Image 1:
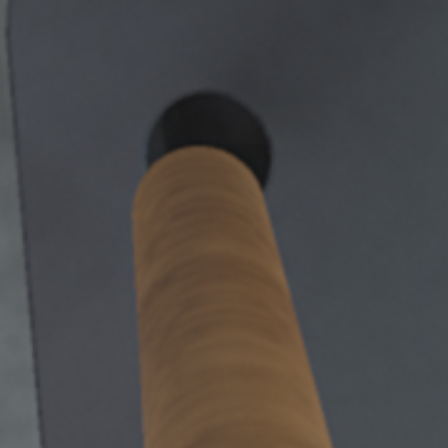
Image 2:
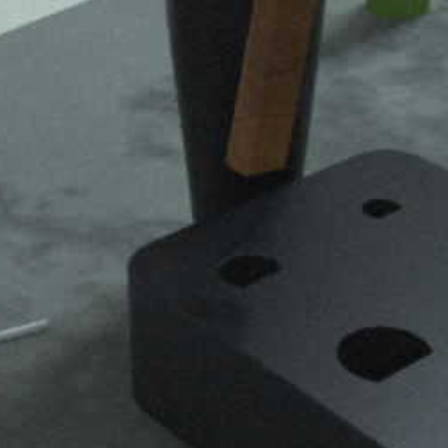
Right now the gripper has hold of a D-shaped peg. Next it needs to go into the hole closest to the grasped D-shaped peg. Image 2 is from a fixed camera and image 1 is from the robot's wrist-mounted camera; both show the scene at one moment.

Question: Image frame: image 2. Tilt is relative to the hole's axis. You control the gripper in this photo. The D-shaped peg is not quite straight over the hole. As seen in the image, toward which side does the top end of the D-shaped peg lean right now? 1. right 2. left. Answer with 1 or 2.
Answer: 1

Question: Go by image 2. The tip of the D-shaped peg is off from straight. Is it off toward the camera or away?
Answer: toward

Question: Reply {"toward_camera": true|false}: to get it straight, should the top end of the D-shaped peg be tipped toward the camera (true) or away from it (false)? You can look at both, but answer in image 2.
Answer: {"toward_camera": true}

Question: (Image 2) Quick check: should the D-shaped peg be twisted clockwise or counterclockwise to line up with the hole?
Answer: counterclockwise

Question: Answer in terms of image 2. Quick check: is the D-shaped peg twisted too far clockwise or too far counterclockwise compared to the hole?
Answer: clockwise

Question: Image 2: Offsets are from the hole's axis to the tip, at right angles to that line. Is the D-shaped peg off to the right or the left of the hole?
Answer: It's off to the right.

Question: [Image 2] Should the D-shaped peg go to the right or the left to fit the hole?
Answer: It should go to the left.

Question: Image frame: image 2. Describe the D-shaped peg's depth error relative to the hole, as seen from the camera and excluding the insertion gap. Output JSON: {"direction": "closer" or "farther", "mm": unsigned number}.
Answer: {"direction": "farther", "mm": 1.0}

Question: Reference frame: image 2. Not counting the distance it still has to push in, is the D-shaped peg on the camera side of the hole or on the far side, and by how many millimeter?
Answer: On the far side, 1.0 mm.
